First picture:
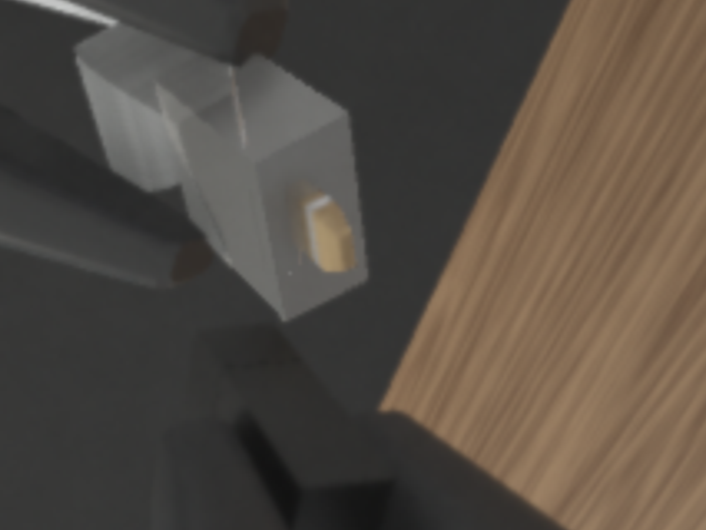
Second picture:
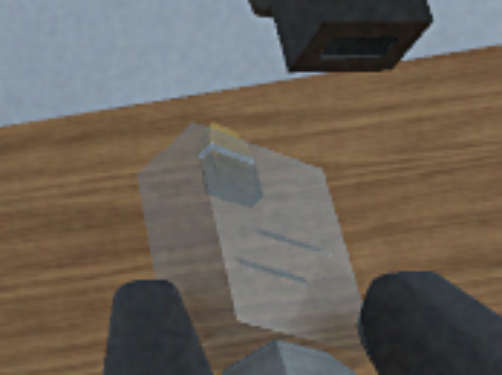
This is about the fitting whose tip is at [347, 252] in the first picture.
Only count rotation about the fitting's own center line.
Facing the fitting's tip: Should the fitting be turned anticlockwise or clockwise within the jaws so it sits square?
Clockwise

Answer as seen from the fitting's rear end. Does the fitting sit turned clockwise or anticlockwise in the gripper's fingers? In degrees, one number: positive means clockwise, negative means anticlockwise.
29

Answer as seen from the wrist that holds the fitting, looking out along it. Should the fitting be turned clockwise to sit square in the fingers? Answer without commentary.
No

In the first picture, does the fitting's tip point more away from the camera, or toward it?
Toward
